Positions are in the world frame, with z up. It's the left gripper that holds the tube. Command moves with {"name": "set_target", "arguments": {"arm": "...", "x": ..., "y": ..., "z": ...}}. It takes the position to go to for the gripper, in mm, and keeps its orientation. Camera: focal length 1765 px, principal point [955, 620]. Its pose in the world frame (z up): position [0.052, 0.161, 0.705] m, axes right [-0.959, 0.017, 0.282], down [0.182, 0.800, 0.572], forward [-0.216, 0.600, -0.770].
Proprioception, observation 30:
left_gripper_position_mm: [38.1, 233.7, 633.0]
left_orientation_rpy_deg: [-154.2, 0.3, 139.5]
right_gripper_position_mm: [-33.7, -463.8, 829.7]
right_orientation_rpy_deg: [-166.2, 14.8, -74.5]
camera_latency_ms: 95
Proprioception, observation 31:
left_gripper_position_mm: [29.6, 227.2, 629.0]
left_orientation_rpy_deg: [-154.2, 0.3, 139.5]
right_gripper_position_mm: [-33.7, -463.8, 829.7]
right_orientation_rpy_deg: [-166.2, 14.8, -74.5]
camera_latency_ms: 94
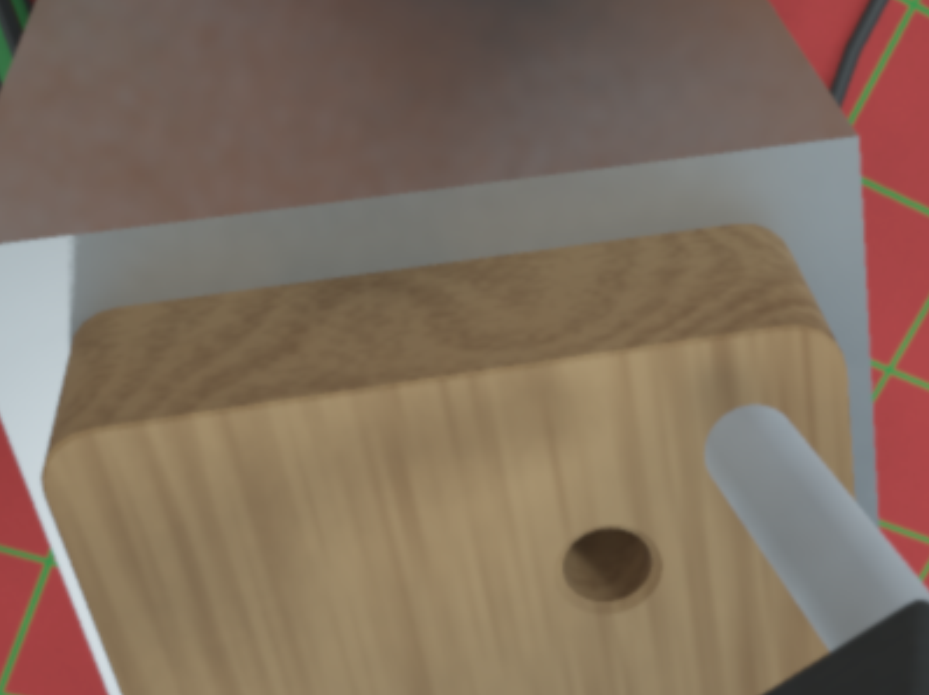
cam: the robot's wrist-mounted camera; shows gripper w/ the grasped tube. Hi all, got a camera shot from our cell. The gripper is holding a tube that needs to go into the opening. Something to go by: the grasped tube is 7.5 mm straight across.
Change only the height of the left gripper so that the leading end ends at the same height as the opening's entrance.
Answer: {"name": "set_target", "arguments": {"arm": "left", "x": 29.6, "y": 227.2, "z": 611.2}}
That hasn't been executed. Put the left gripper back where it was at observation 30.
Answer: {"name": "set_target", "arguments": {"arm": "left", "x": 38.1, "y": 233.7, "z": 633.0}}
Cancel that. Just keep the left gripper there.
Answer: {"name": "set_target", "arguments": {"arm": "left", "x": 29.6, "y": 227.2, "z": 629.0}}
